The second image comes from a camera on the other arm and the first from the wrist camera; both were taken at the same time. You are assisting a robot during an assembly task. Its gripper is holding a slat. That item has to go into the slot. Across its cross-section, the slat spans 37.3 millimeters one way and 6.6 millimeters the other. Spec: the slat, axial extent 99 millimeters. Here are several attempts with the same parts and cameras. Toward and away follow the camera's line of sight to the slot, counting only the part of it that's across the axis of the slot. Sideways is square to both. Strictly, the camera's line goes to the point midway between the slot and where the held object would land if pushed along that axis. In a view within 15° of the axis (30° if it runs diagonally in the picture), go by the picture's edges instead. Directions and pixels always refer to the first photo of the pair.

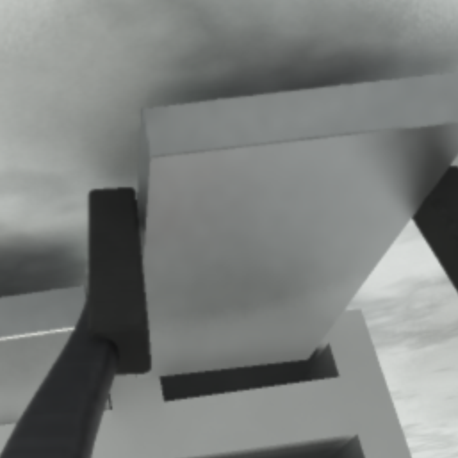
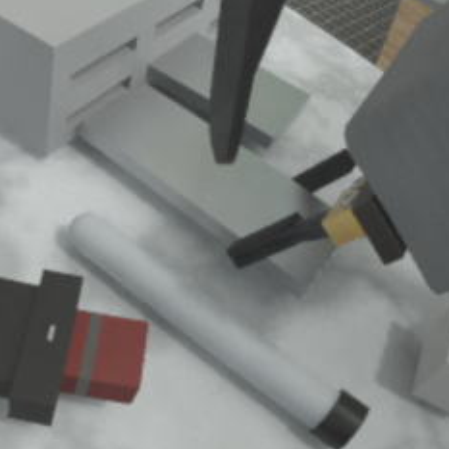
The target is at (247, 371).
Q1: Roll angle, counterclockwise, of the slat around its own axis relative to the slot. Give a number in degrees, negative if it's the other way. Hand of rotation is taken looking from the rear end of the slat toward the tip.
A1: -1.0
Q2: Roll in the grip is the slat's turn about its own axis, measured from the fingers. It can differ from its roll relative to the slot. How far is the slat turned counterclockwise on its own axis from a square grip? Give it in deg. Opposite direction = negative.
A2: 4.3
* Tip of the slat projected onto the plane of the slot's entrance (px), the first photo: (217, 357)
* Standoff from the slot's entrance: 2.9 mm

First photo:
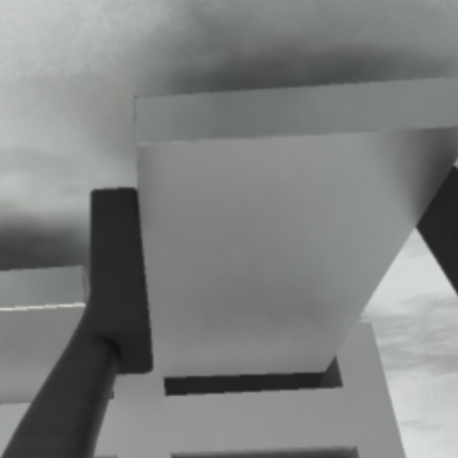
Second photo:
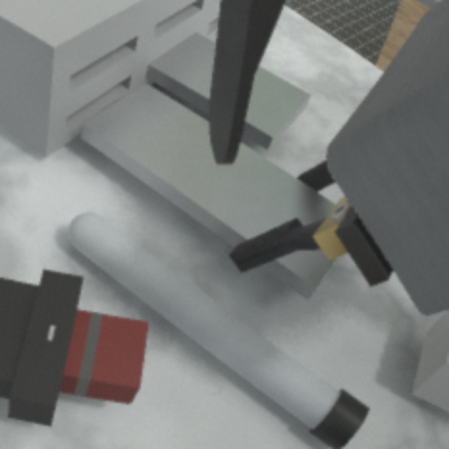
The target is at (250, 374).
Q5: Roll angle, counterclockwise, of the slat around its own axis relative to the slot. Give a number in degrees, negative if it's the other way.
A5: -0.7
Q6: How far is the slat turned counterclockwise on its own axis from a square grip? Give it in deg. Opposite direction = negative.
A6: -0.7
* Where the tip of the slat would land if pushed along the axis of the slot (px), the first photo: (232, 365)
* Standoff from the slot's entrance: 4.9 mm

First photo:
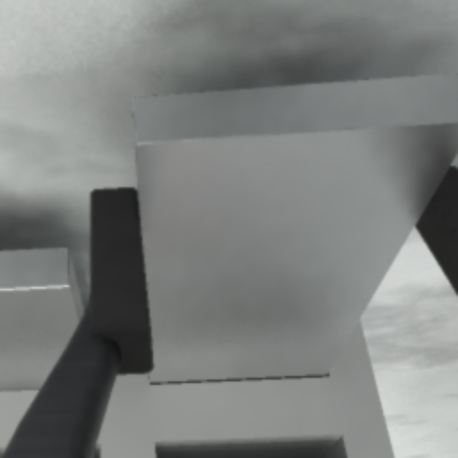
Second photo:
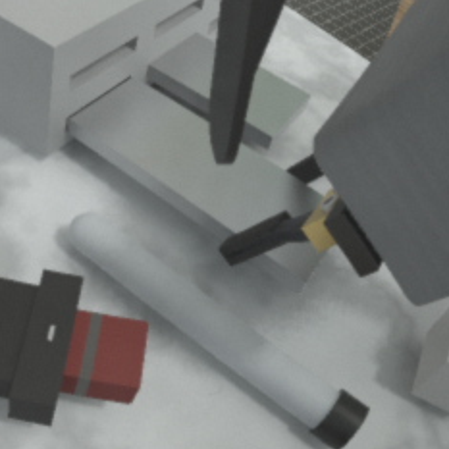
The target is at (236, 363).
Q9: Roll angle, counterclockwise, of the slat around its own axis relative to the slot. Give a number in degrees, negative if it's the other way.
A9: 0.0
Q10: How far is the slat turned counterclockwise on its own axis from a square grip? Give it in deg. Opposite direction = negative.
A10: 0.0
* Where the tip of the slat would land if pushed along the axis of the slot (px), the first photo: (234, 363)
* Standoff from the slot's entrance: 0.7 mm

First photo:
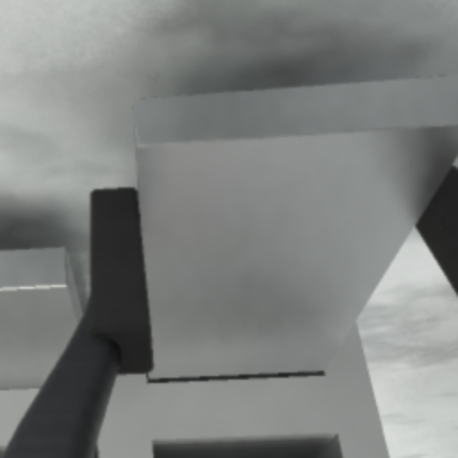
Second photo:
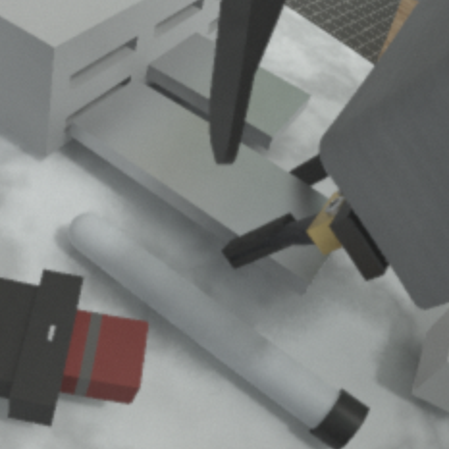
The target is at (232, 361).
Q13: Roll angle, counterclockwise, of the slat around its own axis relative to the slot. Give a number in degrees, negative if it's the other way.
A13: 0.0
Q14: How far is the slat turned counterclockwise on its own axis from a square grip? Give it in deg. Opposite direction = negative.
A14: 0.0
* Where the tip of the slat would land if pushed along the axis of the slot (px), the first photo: (232, 361)
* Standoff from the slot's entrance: 2.1 mm

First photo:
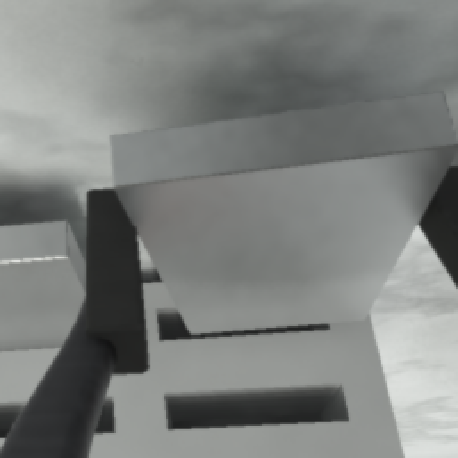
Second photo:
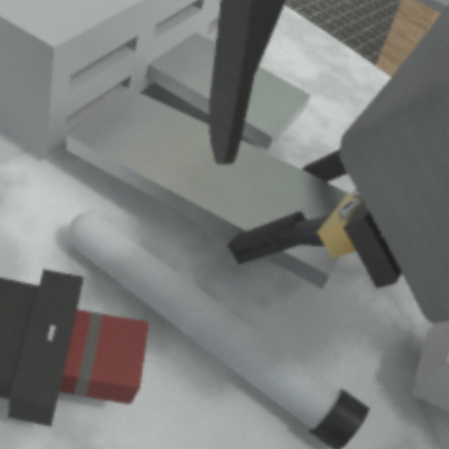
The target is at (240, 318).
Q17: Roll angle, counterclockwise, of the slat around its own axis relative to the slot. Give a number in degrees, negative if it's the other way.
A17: 0.0
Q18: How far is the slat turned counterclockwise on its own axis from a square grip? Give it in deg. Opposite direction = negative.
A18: 0.5
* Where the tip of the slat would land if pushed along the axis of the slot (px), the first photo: (271, 318)
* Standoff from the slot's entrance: 5.0 mm
